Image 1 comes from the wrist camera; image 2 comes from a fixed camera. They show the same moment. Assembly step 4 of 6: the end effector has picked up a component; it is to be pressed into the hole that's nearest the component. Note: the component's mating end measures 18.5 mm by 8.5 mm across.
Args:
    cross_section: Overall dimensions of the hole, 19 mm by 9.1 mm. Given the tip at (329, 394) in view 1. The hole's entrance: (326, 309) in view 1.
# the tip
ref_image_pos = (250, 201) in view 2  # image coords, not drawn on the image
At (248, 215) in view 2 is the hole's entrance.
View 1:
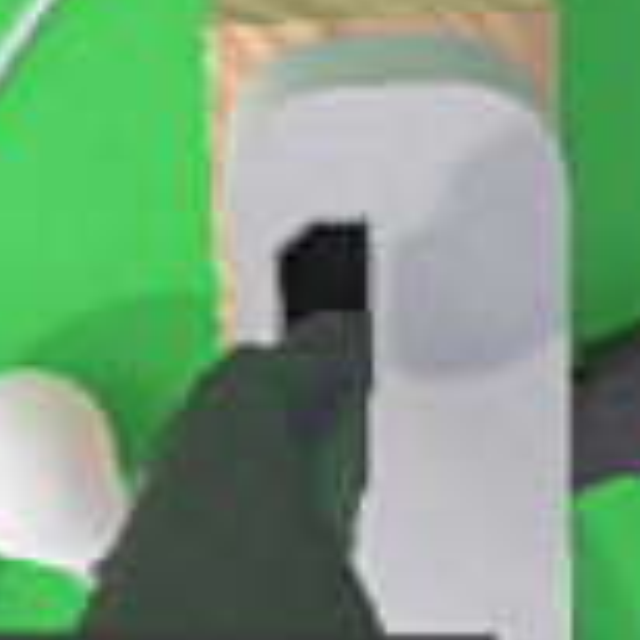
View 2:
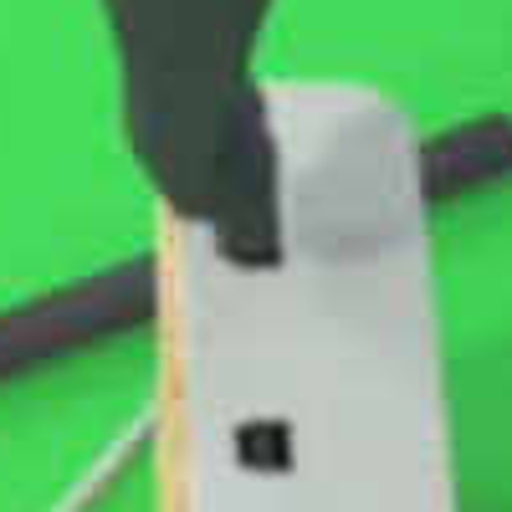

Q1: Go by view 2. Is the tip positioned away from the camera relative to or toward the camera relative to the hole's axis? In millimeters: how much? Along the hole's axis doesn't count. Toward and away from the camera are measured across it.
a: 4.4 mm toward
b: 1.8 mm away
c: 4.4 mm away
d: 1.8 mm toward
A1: a

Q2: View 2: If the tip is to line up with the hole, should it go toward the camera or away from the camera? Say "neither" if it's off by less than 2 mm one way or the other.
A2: Away
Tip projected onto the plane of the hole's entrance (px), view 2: (248, 240)

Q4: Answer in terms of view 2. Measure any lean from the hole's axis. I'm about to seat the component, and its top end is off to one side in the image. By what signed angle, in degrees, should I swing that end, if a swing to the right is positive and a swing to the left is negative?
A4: 22°
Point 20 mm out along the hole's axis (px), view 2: (252, 134)
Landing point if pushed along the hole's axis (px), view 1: (325, 348)
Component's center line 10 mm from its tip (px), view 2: (225, 163)

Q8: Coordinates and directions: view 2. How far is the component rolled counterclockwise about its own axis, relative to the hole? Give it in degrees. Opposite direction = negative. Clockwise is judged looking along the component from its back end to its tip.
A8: -3
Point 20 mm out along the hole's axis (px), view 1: (335, 405)
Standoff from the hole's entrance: 9.8 mm
